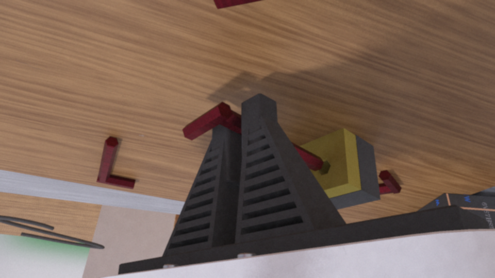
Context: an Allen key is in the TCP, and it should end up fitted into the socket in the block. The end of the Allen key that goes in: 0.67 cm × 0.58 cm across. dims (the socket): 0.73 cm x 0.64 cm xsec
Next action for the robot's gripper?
It's lined up and straight, so slide it straight in.

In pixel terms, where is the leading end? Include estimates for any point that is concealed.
(318, 164)

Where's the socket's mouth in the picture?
(323, 167)

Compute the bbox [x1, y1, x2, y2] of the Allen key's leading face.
[313, 158, 323, 170]

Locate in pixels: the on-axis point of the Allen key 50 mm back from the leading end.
(232, 120)

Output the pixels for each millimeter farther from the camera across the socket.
1.7

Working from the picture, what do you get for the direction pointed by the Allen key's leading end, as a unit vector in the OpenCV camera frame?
[0.75, 0.37, 0.56]

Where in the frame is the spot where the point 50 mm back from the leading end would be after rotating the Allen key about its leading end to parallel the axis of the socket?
(232, 120)

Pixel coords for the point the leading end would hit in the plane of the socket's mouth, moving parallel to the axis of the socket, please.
(323, 167)

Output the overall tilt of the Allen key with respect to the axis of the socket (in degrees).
0°
